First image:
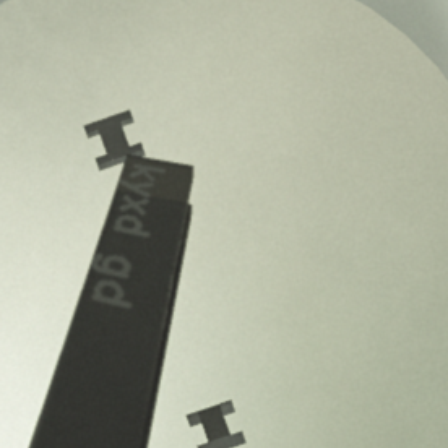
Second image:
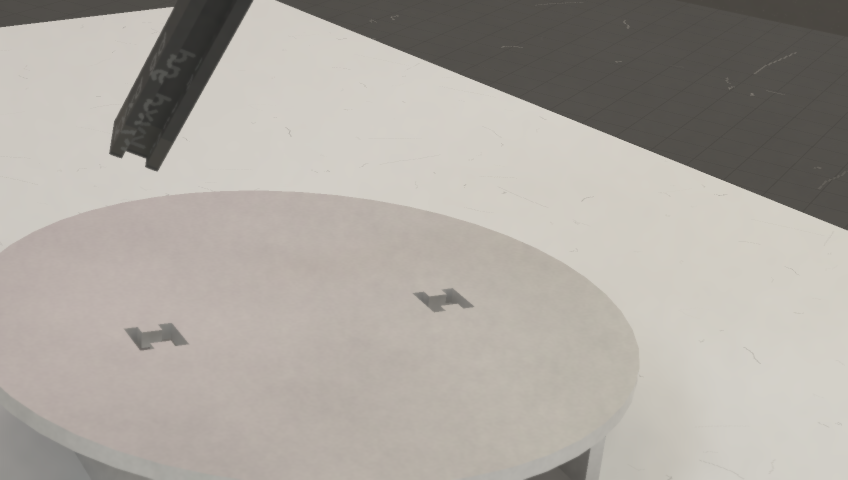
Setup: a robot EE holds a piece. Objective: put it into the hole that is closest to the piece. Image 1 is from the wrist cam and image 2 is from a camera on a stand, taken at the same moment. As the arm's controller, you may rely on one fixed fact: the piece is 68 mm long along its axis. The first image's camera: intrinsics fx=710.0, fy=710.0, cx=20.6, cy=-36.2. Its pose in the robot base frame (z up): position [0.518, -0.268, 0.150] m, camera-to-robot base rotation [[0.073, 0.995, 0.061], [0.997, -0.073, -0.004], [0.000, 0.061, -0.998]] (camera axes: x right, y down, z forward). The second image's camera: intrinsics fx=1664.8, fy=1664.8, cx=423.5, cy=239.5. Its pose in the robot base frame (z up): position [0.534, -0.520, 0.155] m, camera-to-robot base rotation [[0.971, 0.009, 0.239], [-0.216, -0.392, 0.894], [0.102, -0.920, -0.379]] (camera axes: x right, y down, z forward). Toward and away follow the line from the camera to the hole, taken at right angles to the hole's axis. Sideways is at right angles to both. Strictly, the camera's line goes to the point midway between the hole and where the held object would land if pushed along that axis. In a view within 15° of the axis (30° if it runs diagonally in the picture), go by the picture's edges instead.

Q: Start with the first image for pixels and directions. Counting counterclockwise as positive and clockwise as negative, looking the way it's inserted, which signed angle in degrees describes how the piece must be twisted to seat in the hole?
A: 19°
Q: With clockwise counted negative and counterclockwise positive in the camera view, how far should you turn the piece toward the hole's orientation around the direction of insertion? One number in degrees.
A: +19°
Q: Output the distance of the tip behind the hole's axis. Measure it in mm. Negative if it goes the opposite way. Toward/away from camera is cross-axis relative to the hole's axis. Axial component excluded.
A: -4
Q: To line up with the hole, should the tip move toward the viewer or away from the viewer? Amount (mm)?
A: Away, 4 mm
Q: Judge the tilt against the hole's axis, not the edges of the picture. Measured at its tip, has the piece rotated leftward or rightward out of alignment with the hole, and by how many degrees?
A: Rightward, 27°
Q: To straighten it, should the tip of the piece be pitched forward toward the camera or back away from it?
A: The tip should be pitched back away from the camera.
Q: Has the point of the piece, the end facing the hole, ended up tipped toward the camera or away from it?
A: Toward the camera
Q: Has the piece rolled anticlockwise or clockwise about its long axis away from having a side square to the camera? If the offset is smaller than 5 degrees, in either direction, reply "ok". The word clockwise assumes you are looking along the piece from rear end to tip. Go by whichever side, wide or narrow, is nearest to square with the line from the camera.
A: Anticlockwise
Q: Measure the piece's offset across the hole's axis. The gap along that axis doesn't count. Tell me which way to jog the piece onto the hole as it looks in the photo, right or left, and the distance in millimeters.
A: Left, 3 millimeters
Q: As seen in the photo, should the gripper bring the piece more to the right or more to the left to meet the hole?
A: It should bring it more to the left.
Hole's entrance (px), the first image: (114, 140)
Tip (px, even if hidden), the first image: (160, 183)
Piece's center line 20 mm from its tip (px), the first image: (128, 305)
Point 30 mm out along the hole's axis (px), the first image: (143, 207)
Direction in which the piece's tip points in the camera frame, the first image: [0.34, -0.40, 0.85]
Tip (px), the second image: (134, 148)
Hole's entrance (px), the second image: (156, 336)
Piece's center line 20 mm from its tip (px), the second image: (181, 62)
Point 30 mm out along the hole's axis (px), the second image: (163, 177)
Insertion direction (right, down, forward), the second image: [-0.10, 0.92, 0.38]
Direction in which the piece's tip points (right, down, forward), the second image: [-0.48, 0.66, 0.58]
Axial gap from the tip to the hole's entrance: 34 mm
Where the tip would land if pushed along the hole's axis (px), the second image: (127, 332)
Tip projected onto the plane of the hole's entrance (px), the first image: (122, 113)
